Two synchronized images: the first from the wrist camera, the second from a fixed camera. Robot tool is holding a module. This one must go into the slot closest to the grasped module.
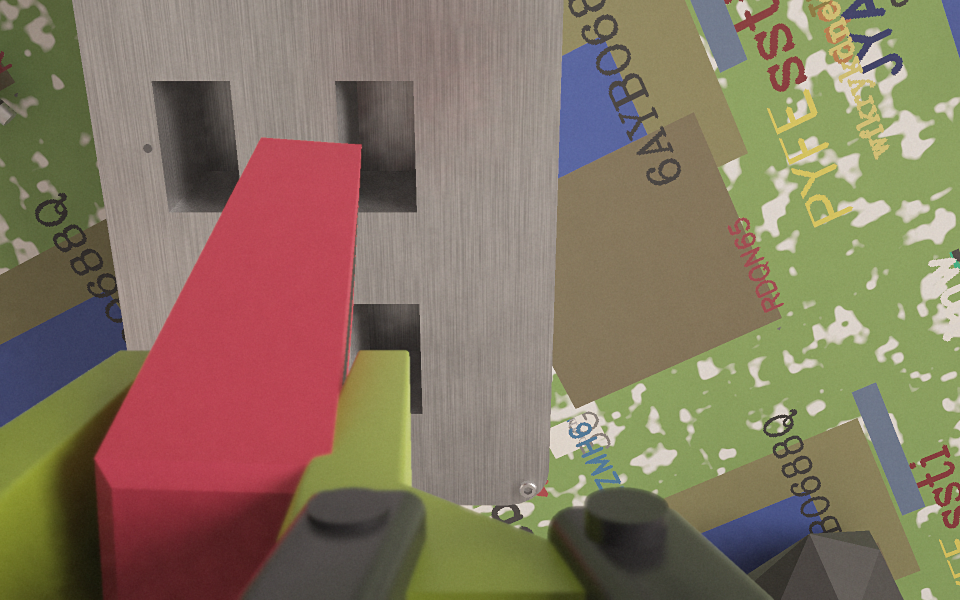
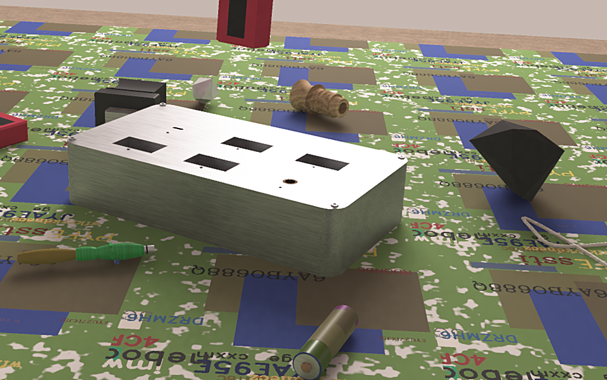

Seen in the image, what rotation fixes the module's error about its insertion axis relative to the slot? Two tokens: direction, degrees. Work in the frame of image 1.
anticlockwise 6

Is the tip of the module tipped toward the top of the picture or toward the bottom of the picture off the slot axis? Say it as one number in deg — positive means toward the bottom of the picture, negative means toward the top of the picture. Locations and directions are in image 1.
0

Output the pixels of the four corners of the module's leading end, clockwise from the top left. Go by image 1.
[270, 144], [352, 150], [345, 299], [268, 295]

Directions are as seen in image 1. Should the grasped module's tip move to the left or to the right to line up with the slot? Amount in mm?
4.4 mm right

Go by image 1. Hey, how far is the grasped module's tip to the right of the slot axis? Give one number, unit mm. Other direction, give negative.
-4.4

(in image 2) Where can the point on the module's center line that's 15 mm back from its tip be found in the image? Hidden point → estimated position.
[244, 19]

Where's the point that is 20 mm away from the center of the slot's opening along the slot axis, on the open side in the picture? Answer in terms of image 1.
[367, 171]

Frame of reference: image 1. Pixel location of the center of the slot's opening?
[377, 148]

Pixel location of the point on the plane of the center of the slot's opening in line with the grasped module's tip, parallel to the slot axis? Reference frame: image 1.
[357, 135]

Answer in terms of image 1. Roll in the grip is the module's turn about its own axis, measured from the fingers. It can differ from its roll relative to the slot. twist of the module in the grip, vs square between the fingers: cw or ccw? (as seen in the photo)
cw

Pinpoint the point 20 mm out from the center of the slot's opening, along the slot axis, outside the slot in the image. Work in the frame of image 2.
[248, 114]

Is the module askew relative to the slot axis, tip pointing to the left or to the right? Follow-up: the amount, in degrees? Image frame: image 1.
5° left

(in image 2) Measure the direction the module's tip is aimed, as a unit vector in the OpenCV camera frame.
[-0.10, 0.95, 0.29]

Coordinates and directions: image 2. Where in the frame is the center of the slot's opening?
[247, 144]

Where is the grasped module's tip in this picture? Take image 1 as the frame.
[309, 225]

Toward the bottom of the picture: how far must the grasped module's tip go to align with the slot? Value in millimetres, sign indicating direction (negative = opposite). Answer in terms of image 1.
3.1

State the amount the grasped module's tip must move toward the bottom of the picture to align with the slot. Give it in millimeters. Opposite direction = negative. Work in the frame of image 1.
3.1

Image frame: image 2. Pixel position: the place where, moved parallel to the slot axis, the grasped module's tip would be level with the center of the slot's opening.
[239, 145]

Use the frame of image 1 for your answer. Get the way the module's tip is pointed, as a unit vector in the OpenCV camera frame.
[-0.09, -0.38, 0.92]

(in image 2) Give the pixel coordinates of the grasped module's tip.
[242, 44]

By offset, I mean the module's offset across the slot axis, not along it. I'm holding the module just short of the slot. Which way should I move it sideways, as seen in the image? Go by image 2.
Right.
